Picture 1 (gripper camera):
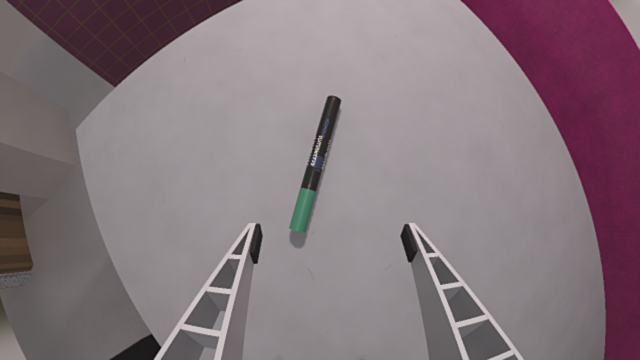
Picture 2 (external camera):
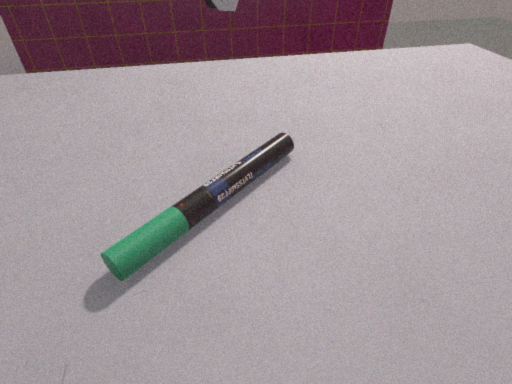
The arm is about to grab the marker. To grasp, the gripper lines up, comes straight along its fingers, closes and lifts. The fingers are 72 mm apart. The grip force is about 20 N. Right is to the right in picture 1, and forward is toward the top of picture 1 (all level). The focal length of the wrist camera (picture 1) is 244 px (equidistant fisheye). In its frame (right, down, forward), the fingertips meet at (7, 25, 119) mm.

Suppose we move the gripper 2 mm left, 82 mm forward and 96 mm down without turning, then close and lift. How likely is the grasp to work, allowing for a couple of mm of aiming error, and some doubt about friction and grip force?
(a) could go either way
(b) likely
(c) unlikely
c

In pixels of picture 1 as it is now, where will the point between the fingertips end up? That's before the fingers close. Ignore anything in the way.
(322, 135)

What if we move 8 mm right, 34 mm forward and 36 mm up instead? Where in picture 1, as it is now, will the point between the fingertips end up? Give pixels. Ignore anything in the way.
(362, 143)

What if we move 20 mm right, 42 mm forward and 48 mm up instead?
(400, 111)
